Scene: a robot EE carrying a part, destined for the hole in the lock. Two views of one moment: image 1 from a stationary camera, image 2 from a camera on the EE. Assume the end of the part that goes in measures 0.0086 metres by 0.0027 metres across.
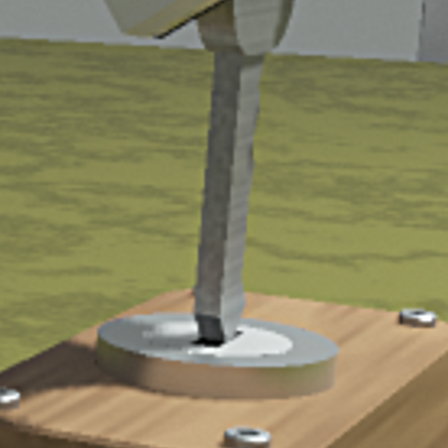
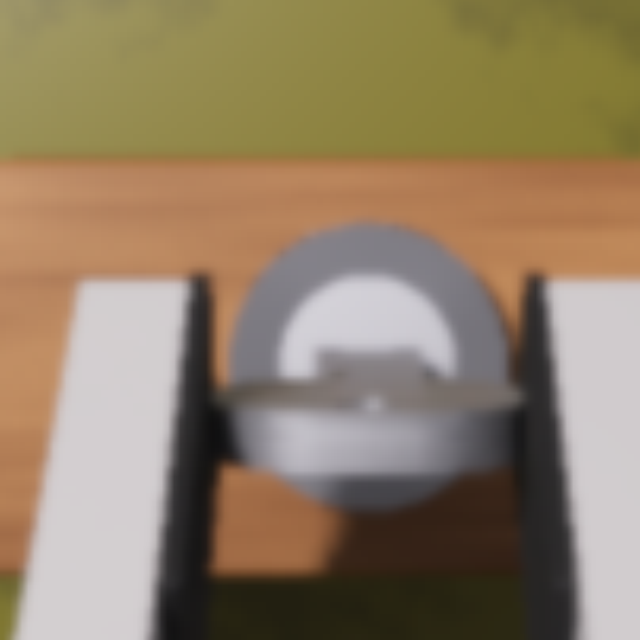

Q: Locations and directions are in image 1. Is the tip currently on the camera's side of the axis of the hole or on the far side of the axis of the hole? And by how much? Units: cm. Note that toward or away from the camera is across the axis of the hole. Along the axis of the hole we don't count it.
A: far side, 0.01 cm

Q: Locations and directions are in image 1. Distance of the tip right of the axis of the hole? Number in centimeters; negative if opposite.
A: 0.00
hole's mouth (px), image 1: [217, 338]
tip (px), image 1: [217, 337]
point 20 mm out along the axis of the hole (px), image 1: [234, 137]
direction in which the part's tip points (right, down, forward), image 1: [-0.04, 0.97, 0.24]
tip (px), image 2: [366, 365]
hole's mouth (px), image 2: [367, 365]
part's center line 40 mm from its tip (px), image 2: [367, 425]
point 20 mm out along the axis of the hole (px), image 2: [367, 392]
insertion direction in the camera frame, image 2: [0.00, 0.10, 1.00]
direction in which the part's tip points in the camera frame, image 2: [0.00, 0.10, 1.00]
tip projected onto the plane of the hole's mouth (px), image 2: [366, 365]
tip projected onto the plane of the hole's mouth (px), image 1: [217, 338]
